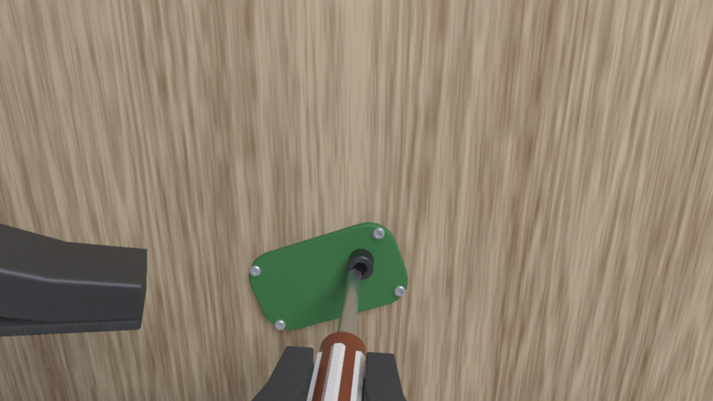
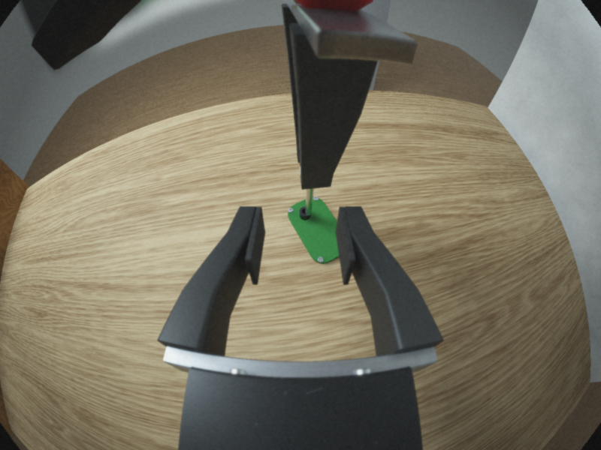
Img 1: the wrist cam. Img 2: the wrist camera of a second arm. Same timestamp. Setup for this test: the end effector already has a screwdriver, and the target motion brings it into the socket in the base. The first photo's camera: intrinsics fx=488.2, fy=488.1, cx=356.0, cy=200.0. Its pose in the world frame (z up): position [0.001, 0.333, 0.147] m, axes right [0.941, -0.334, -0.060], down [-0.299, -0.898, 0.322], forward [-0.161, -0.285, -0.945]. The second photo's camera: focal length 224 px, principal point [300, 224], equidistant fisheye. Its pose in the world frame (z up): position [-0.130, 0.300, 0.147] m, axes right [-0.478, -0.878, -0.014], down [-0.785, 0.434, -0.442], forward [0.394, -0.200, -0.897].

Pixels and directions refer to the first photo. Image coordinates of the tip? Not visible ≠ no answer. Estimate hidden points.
[354, 274]

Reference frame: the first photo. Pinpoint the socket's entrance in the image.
[360, 268]

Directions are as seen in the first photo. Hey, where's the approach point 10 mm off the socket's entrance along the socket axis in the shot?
[358, 280]

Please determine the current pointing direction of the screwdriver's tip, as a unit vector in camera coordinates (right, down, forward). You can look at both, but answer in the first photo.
[0.07, -0.34, 0.94]

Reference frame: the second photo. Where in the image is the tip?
[308, 212]

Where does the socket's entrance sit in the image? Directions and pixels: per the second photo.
[305, 211]

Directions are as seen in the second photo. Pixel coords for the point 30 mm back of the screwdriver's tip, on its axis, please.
[309, 195]

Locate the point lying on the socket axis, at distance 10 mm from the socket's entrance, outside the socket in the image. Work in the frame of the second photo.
[305, 205]

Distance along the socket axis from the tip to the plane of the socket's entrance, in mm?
0.2 mm

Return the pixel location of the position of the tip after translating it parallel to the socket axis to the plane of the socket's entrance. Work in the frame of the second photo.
[308, 212]

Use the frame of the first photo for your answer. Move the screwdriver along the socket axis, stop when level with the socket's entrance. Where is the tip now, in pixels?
[354, 274]

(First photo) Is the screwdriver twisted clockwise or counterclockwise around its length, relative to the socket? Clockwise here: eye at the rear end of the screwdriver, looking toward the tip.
clockwise

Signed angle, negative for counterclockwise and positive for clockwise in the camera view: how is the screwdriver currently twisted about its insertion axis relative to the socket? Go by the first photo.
22°

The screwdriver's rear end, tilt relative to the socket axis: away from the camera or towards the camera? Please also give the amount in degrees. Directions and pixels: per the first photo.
away, 1°

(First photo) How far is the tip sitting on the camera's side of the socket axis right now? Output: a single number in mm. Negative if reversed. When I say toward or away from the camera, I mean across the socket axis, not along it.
-2.9

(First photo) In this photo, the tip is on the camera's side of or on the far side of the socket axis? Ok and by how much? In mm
far side, 2.9 mm

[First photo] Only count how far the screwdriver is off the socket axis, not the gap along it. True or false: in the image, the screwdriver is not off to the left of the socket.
False

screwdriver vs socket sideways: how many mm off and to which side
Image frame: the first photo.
2.0 mm, left
